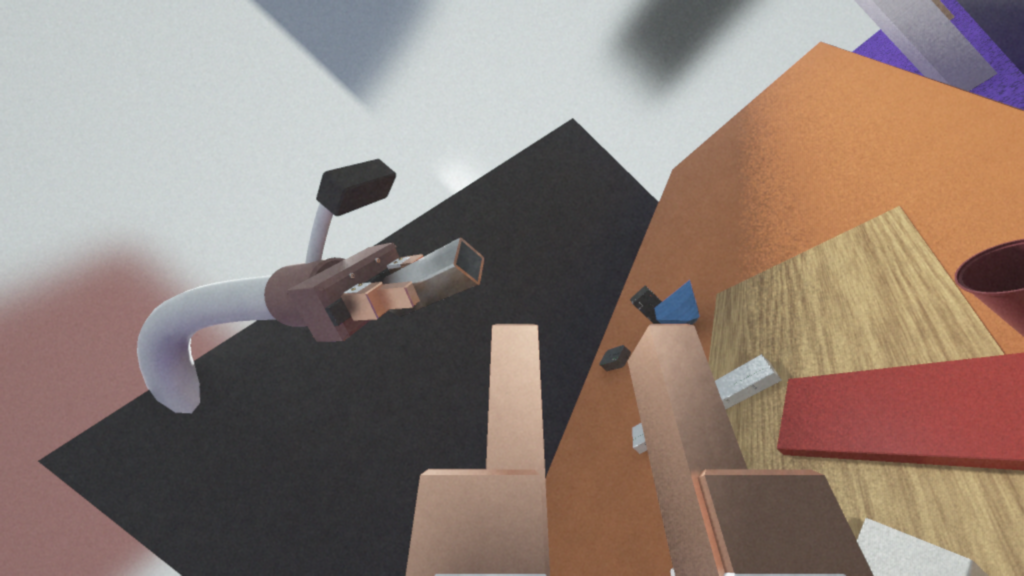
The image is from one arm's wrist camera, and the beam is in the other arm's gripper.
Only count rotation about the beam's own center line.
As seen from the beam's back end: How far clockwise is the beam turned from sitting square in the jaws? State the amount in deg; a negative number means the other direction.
28

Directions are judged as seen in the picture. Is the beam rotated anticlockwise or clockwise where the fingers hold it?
Anticlockwise

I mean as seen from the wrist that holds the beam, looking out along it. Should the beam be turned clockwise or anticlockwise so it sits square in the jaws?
Anticlockwise
